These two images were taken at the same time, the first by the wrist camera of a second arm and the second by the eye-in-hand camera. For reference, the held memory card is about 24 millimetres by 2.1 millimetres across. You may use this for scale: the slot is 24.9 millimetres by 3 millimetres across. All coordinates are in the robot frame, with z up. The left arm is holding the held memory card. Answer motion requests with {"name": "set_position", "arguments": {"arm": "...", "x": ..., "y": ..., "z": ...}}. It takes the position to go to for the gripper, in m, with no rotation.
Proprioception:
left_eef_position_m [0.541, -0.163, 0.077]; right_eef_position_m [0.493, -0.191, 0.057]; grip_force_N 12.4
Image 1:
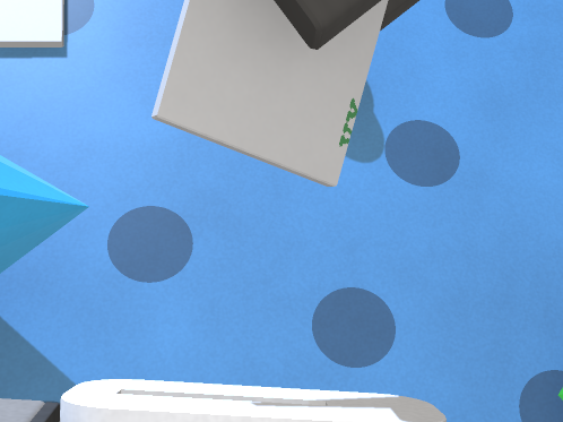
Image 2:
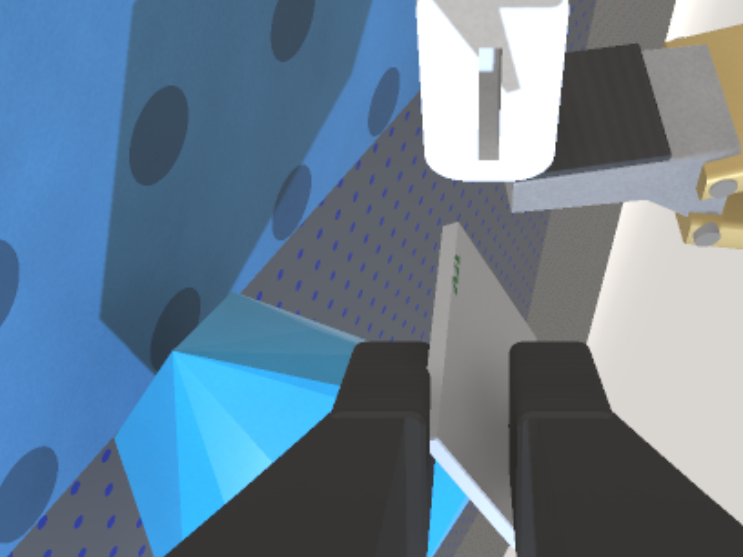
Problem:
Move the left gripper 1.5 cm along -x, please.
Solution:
{"name": "set_position", "arguments": {"arm": "left", "x": 0.526, "y": -0.163, "z": 0.077}}
